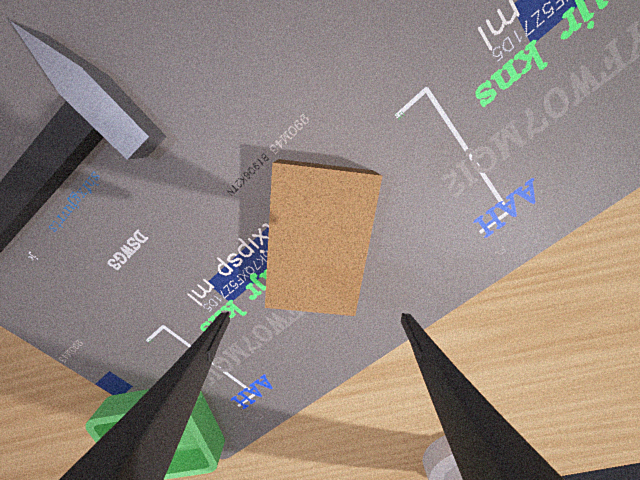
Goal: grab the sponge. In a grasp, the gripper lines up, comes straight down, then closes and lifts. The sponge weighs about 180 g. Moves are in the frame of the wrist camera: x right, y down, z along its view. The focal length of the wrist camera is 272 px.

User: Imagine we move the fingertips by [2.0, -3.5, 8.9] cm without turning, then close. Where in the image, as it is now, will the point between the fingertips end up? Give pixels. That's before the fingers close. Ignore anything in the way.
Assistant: [343, 239]

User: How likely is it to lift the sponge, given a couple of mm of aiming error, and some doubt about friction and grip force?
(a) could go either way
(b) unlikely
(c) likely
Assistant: b

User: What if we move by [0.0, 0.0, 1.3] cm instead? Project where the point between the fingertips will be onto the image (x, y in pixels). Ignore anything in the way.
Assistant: [316, 309]

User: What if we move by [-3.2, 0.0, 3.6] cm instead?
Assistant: [260, 299]
